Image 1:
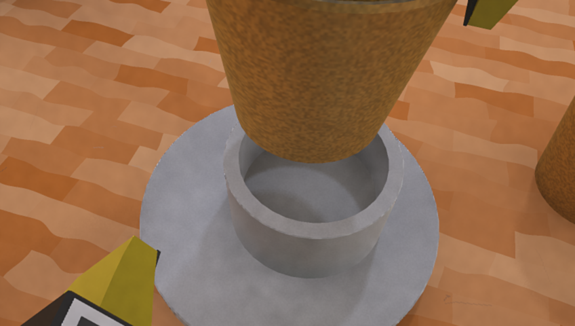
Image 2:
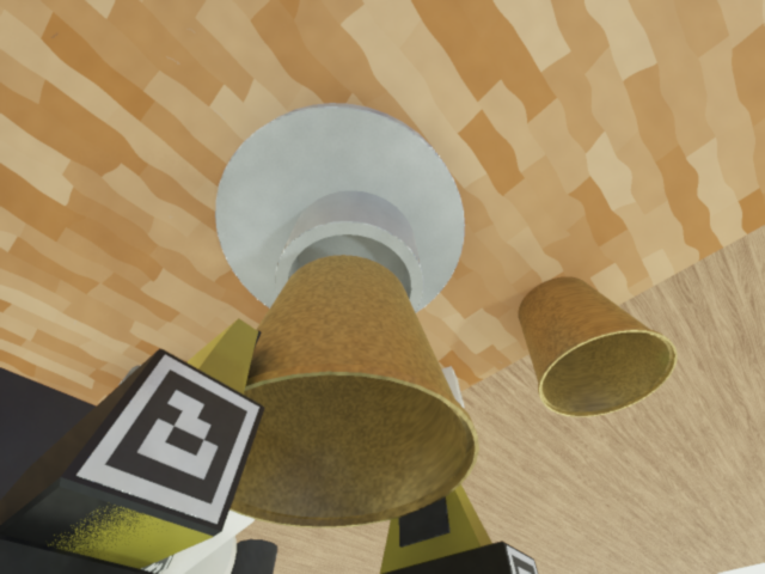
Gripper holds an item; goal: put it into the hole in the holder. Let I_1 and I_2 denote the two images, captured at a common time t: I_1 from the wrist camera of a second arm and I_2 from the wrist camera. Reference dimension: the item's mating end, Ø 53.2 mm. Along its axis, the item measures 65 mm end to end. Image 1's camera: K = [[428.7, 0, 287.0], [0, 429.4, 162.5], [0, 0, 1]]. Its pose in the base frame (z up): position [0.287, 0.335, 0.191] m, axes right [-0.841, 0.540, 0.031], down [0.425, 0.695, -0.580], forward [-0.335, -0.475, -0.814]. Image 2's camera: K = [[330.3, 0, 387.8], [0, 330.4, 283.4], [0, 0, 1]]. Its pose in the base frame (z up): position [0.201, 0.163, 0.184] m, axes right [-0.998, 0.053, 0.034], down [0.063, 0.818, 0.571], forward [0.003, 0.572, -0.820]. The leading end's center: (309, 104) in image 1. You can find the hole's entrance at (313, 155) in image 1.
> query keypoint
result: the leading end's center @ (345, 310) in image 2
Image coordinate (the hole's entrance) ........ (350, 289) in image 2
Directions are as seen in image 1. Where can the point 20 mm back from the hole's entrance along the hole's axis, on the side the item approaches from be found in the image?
(318, 123)

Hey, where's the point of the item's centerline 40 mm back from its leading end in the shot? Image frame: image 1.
(322, 6)

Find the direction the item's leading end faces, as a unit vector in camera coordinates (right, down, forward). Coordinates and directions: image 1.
[-0.06, 0.60, 0.80]

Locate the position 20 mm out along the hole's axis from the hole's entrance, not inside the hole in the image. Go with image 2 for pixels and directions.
(347, 316)

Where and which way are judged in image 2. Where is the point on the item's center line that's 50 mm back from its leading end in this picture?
(339, 416)

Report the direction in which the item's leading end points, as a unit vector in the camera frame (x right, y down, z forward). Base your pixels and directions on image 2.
[-0.07, -0.57, 0.82]

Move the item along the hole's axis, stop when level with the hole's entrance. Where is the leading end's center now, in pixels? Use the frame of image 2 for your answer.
(349, 278)

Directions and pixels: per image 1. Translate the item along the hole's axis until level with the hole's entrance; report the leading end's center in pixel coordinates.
(304, 144)

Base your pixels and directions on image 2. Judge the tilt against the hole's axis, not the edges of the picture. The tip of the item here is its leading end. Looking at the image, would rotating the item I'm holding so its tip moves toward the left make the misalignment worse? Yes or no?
Yes

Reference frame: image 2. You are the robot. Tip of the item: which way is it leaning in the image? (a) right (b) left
b

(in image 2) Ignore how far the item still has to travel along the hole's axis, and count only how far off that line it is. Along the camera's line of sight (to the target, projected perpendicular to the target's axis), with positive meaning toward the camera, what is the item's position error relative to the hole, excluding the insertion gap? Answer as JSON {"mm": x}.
{"mm": 6.5}

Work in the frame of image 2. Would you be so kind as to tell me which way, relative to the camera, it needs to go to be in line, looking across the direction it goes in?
Away from the camera

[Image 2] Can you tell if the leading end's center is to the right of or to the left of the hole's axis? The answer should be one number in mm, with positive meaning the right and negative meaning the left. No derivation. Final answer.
-1.2

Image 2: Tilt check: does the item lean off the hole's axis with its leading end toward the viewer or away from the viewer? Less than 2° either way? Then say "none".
none

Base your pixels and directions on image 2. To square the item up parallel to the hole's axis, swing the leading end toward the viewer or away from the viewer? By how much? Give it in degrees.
toward, 0.6°

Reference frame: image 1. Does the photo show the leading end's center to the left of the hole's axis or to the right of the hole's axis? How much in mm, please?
left, 4.1 mm

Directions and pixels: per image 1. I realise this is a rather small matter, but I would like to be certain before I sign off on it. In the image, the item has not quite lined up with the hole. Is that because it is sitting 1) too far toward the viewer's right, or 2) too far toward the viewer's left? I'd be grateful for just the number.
2
